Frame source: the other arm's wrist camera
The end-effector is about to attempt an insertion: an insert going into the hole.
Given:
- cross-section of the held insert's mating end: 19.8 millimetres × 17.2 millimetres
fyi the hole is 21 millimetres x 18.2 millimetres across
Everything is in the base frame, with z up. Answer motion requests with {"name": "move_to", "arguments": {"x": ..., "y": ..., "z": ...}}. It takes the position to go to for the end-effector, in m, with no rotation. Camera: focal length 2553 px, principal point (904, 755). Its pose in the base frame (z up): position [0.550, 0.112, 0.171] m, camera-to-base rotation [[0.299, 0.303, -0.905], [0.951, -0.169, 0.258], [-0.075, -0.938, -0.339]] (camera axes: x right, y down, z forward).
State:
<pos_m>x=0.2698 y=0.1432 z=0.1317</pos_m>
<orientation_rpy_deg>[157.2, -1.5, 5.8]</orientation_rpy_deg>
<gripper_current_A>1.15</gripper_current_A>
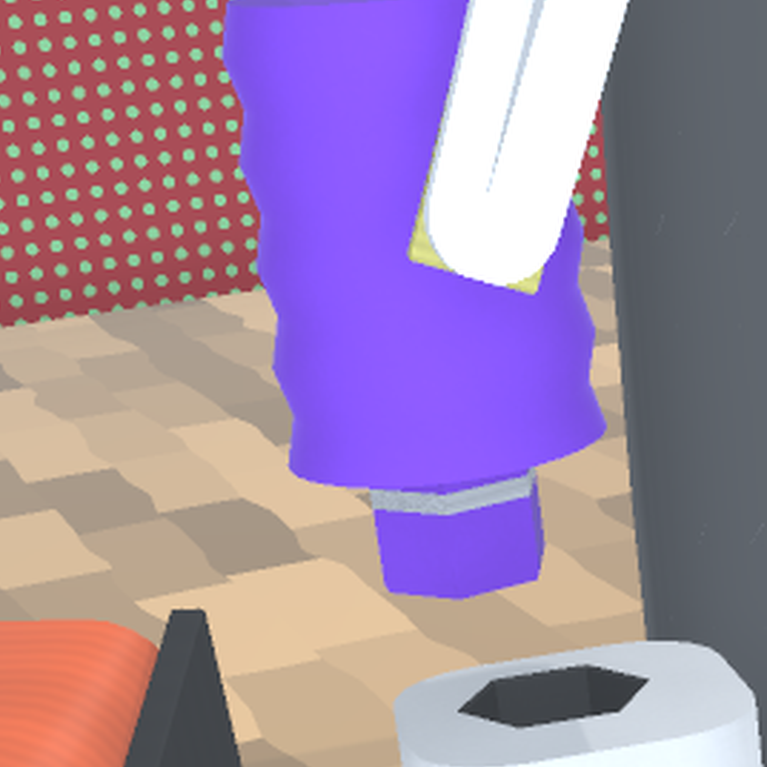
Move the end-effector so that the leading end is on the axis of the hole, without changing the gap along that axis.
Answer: {"name": "move_to", "arguments": {"x": 0.2807, "y": 0.1497, "z": 0.1317}}
